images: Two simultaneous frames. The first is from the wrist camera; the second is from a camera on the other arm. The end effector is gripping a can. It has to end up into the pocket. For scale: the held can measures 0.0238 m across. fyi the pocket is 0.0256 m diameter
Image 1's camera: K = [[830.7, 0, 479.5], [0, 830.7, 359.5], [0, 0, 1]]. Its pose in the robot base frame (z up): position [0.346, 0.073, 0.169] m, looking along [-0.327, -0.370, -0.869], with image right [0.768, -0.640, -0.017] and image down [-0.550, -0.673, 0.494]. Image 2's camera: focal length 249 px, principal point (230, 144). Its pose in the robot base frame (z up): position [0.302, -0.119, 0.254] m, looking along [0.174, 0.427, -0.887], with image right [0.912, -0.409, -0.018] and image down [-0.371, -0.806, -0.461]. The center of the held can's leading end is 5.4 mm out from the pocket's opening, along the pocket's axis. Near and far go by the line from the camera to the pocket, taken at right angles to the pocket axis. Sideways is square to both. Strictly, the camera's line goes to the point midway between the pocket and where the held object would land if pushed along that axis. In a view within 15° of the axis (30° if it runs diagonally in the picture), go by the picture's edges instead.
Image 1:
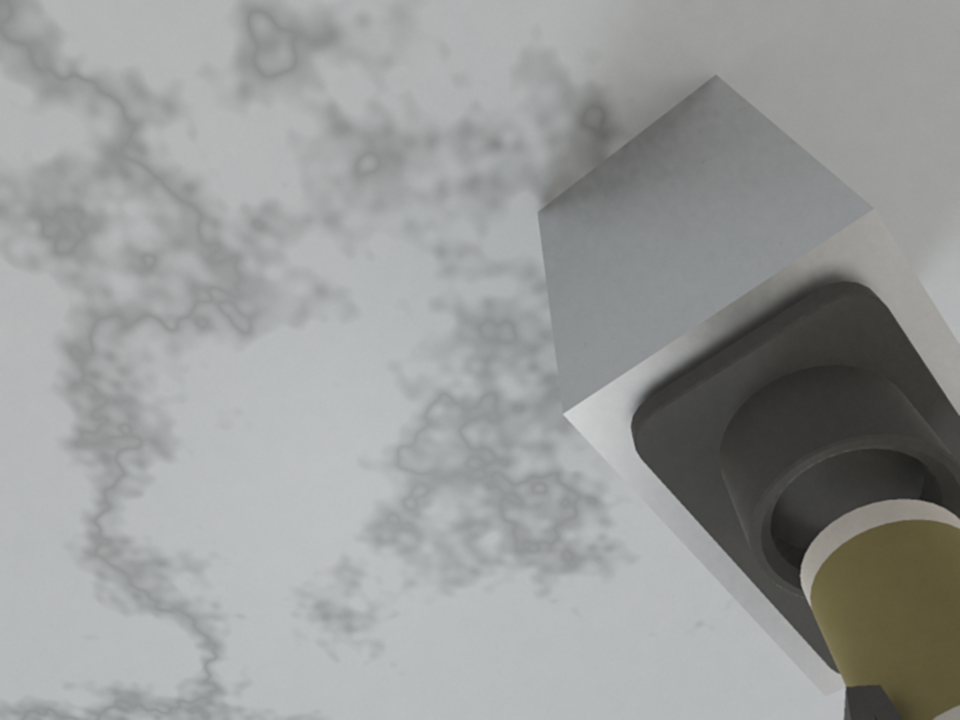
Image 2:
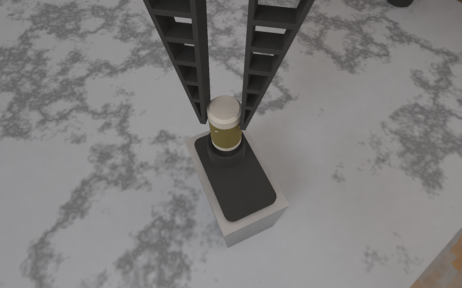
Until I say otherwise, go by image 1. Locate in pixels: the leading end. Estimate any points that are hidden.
(879, 556)
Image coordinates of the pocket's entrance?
(860, 525)
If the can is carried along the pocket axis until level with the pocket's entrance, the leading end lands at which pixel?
(865, 531)
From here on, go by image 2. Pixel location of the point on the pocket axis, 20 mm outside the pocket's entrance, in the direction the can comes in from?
(225, 128)
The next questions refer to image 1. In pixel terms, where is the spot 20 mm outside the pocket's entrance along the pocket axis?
(919, 628)
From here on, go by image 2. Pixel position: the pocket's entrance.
(225, 140)
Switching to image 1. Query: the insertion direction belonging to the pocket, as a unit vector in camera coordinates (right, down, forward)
[0.02, -0.49, 0.87]
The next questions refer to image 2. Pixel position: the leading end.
(226, 139)
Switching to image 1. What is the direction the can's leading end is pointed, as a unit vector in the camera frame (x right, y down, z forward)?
[0.02, -0.47, 0.88]
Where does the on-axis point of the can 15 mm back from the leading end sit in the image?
(925, 634)
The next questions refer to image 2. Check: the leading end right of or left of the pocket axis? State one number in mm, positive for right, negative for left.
0.5
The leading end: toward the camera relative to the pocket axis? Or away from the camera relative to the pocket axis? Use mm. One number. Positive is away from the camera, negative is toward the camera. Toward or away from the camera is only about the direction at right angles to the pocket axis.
-1.3
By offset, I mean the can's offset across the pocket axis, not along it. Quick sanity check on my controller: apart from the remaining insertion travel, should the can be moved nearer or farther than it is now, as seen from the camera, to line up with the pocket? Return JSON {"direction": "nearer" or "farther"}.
{"direction": "farther"}
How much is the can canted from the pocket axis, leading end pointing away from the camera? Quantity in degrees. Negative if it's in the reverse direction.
-1.4
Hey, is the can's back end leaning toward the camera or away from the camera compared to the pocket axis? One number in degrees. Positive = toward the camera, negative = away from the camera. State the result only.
-1.4
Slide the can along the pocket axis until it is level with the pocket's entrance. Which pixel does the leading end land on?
(226, 142)
